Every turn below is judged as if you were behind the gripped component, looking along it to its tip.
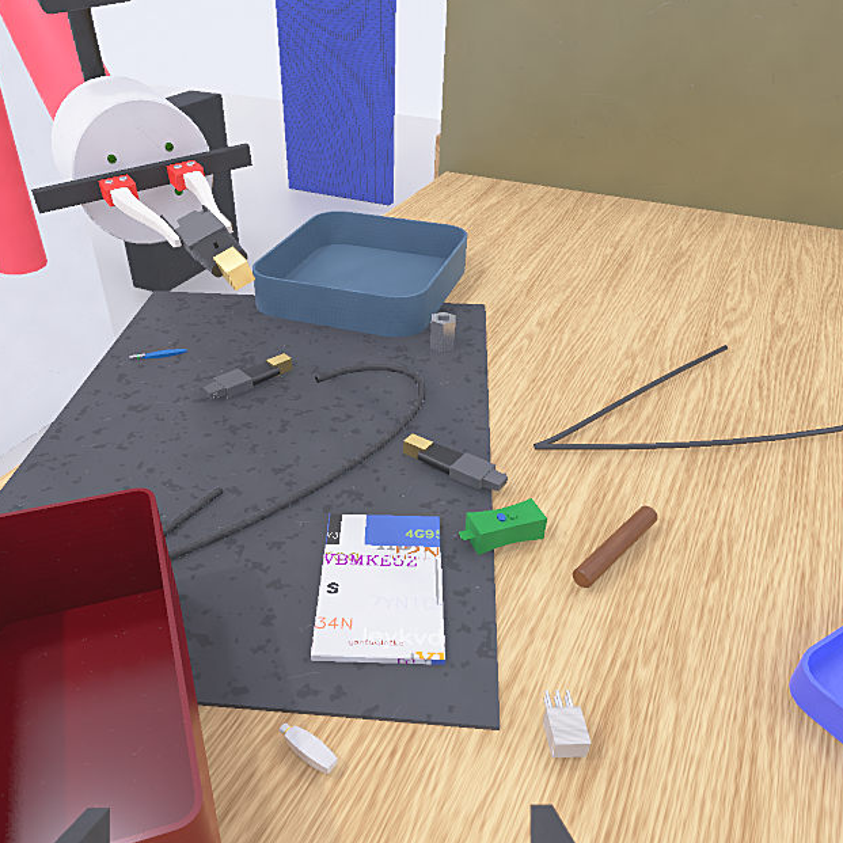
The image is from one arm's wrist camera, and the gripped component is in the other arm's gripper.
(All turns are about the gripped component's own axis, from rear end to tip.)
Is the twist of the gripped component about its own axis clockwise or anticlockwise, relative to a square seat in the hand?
clockwise
